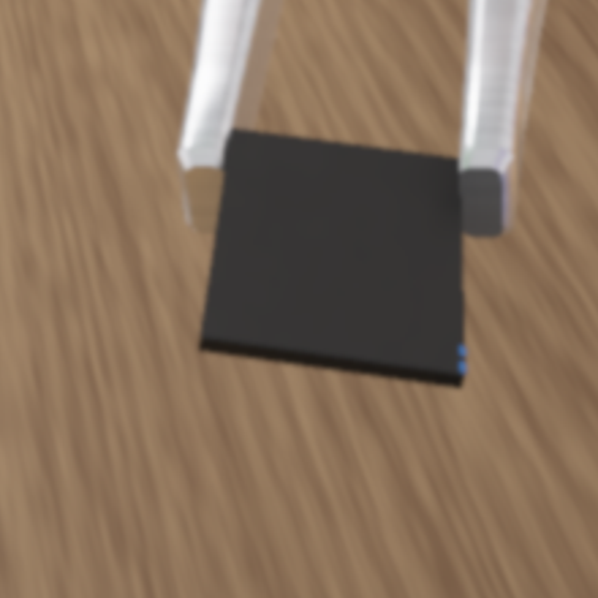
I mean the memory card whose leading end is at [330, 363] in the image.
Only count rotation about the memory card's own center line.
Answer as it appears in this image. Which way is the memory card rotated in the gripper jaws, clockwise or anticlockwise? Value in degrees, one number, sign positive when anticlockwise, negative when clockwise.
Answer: -12
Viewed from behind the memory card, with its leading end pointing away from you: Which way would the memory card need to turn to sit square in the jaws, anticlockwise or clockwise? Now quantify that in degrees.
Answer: clockwise, 12°
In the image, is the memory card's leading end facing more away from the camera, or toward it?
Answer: toward
